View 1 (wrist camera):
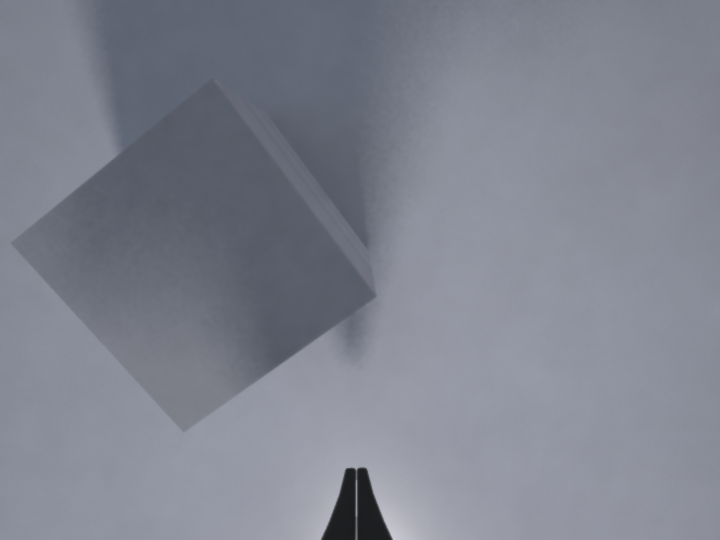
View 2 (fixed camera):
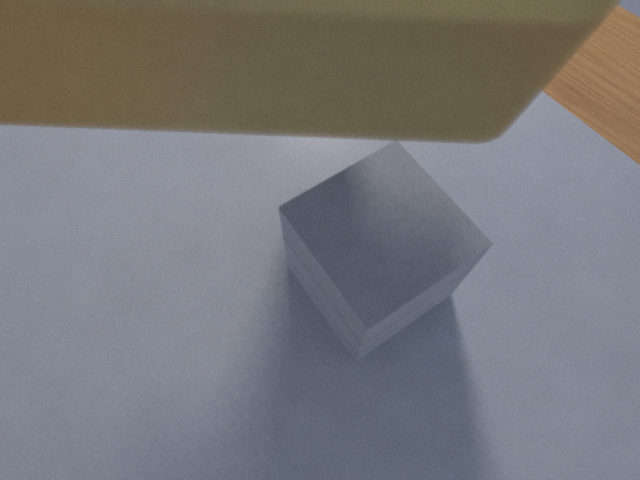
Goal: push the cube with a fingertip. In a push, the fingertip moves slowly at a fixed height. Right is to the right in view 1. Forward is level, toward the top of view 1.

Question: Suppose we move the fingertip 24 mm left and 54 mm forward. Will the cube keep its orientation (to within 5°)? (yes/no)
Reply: yes

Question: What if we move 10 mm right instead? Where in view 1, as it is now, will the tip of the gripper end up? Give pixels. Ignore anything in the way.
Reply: (391, 483)

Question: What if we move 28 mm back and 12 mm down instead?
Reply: (356, 536)

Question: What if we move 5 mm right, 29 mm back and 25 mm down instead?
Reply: (370, 509)
